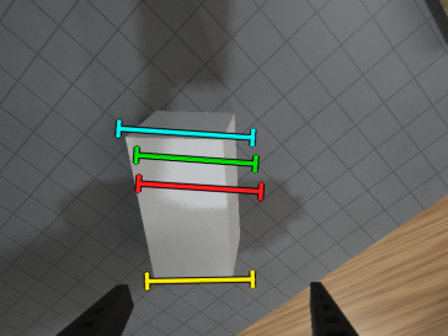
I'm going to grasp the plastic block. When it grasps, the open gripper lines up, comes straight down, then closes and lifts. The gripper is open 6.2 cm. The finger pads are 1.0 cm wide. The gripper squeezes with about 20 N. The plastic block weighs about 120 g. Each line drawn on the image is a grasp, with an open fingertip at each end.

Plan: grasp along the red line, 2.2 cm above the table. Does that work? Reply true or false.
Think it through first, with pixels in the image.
Open fingertips: (138, 183) and (260, 191)
Way in: clear.
The fingers overlap it by 1.8 cm from their tips.
Width at the pads: 4.0 cm
Once gripped, the pads press on it head-on.
Weight: about 120 g
Center of mass: (194, 197), 0.7 cm horizontally from the middle of where it's gripped
The pads can hold that.
Answer: true
